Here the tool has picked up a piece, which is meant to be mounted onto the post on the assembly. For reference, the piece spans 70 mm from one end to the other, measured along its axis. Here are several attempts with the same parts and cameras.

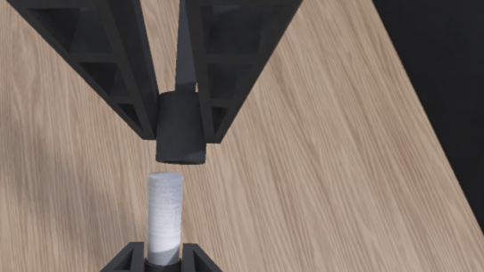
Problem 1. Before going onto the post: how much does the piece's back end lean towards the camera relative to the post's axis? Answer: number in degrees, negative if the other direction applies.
-16
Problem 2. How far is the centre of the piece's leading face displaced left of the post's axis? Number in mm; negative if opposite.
-5

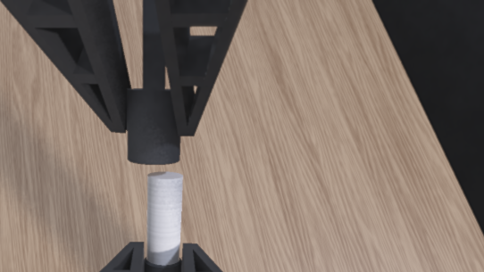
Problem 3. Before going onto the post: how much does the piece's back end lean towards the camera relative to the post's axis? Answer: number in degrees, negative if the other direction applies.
0
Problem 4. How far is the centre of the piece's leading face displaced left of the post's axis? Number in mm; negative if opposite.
4

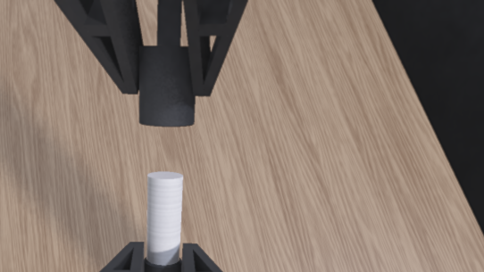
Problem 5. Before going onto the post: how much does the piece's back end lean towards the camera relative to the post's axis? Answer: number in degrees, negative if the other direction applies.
0
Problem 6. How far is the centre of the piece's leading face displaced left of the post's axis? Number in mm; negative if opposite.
0

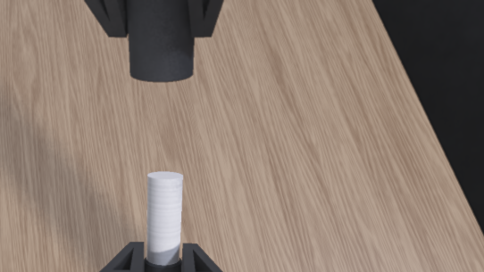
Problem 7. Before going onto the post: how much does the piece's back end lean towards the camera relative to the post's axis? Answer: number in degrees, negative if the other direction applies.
12
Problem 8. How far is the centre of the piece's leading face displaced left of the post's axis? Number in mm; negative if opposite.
2

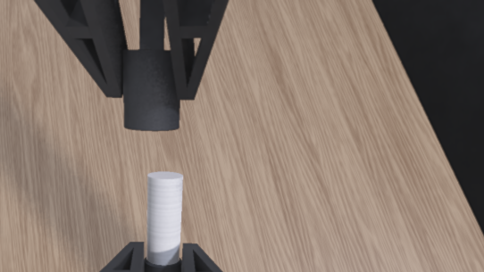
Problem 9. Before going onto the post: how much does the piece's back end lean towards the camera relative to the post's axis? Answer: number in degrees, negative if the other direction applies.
0
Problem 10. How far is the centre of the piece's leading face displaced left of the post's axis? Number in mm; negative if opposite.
5

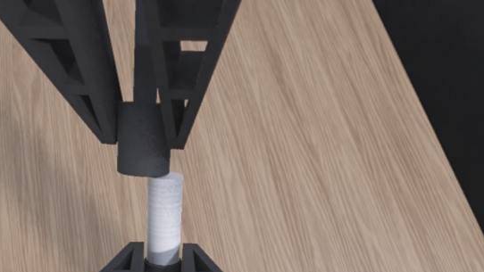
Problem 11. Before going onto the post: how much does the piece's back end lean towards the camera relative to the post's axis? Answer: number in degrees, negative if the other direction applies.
-2
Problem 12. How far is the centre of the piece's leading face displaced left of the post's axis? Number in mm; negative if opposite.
7

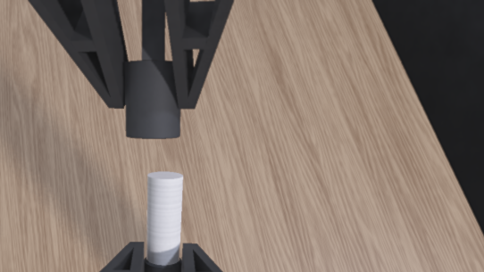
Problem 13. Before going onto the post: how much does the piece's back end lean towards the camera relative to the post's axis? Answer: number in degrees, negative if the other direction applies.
-3
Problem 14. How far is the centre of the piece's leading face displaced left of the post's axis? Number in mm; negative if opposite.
4

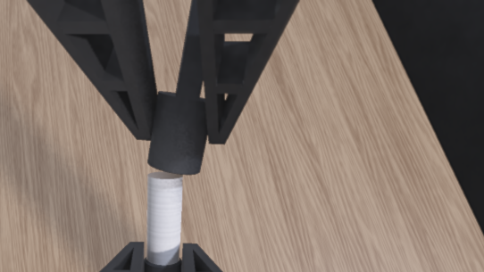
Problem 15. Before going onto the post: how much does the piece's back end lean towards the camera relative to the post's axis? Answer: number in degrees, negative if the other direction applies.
2
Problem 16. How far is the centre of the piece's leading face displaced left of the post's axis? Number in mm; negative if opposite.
-3
